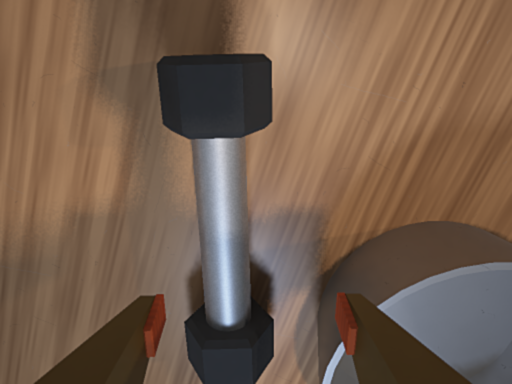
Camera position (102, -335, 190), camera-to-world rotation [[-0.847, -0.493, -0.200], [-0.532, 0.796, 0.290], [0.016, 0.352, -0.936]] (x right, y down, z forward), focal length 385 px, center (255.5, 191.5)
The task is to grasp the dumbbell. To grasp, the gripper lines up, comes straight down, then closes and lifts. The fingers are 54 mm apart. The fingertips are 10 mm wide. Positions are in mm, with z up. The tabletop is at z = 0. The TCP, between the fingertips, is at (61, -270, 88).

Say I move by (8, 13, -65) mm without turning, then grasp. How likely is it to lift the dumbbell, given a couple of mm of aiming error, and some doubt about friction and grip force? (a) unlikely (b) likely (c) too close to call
c

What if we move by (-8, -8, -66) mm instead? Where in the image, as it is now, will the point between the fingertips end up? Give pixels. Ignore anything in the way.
(274, 213)

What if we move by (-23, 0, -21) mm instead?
(301, 297)

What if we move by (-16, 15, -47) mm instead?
(263, 279)

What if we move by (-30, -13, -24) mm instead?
(335, 275)

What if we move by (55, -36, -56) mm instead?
(181, 92)
